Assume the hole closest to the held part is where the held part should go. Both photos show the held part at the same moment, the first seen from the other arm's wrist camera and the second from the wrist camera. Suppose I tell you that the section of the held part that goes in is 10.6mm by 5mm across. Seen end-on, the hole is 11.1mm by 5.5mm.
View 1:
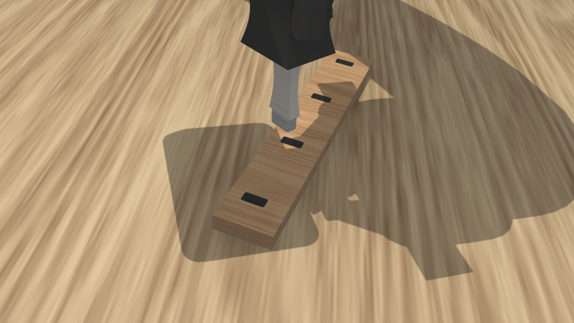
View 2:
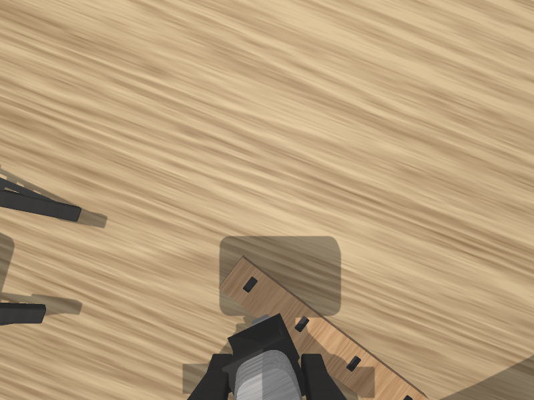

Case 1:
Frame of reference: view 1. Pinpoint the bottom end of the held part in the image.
(283, 125)
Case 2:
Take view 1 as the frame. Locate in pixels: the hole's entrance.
(254, 199)
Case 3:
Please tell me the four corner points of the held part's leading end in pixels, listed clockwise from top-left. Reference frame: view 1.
(271, 121), (280, 118), (295, 128), (287, 132)
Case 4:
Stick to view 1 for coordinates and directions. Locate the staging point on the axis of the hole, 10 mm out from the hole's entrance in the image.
(255, 182)
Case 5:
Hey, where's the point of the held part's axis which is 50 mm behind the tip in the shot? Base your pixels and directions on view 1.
(289, 7)
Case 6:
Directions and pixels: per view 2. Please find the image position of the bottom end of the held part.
(261, 320)
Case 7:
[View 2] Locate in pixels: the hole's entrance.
(250, 284)
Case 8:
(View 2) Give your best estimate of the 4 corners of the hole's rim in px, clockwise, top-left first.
(251, 276), (258, 280), (248, 293), (242, 288)
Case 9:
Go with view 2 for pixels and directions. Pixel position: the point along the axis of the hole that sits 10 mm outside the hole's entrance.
(249, 288)
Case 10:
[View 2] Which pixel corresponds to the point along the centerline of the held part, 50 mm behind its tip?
(265, 364)
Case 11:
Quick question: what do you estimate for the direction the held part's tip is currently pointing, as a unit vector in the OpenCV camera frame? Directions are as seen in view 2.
[-0.05, 0.04, 1.00]
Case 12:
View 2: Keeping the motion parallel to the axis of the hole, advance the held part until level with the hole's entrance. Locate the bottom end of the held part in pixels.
(262, 302)
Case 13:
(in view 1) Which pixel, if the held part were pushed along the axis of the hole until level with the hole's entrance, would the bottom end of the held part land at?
(276, 183)
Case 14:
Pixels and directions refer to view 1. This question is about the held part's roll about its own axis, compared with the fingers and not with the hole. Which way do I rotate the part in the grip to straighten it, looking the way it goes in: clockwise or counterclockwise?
clockwise
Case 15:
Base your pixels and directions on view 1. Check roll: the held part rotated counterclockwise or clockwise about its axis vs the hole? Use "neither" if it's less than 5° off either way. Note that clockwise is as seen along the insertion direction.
Clockwise
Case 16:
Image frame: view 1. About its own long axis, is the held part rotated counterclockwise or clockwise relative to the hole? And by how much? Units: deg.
Clockwise, 28°
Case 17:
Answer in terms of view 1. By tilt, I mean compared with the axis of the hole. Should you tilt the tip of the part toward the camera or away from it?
away
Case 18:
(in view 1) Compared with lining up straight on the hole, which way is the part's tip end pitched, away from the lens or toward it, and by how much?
Toward the lens, 2°
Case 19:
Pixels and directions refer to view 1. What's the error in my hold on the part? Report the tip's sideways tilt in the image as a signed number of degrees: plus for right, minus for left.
3°
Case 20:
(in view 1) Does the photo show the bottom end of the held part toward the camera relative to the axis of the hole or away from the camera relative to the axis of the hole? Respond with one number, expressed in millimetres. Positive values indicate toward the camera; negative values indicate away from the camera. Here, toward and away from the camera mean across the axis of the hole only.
-11.7
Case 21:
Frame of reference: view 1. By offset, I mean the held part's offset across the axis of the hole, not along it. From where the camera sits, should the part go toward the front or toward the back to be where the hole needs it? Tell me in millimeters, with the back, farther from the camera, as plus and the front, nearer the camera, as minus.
-11.7 mm
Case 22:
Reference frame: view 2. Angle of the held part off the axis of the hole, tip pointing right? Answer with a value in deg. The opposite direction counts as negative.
-3
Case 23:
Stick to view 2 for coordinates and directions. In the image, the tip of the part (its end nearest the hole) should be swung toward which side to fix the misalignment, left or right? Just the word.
right
